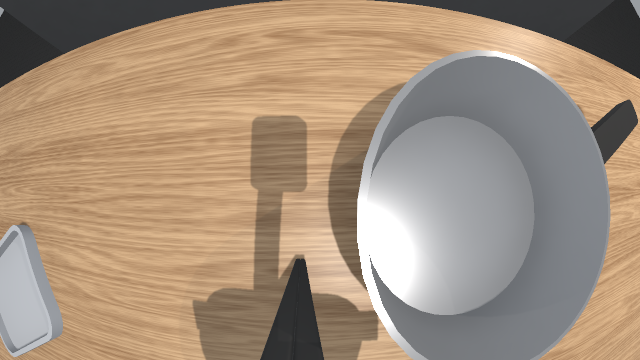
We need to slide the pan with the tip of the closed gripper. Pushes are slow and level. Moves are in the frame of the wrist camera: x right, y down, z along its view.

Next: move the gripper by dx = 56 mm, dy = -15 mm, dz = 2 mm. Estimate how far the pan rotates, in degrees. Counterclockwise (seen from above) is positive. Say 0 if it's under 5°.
0

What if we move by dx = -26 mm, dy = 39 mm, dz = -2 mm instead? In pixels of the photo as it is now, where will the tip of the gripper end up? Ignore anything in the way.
(261, 318)

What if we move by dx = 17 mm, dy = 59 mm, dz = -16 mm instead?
(329, 357)

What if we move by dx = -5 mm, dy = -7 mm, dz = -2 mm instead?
(291, 251)
